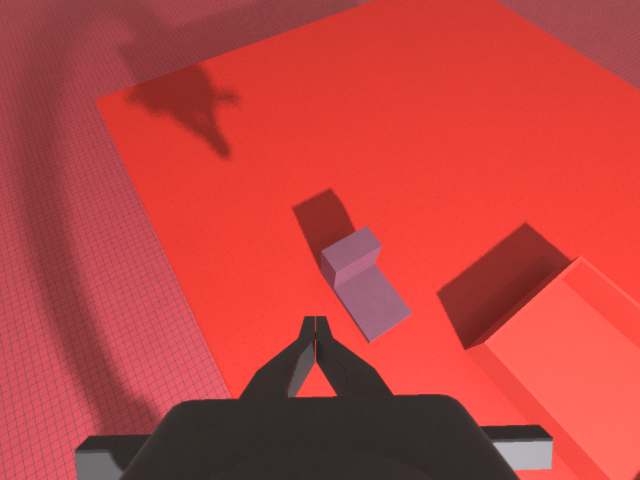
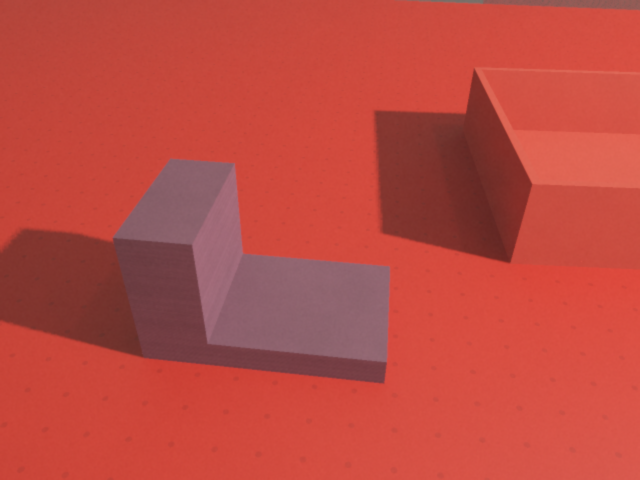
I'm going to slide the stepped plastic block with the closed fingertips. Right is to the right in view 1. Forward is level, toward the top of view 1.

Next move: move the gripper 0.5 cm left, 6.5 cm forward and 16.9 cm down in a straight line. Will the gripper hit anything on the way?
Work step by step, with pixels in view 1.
Path of the gripper's tip: (315, 326) to (311, 301)
Height above the table: 16.2 cm to -0.7 cm
After 17.1 cm, a finger hits the table at (306, 307).
Answer: Yes.
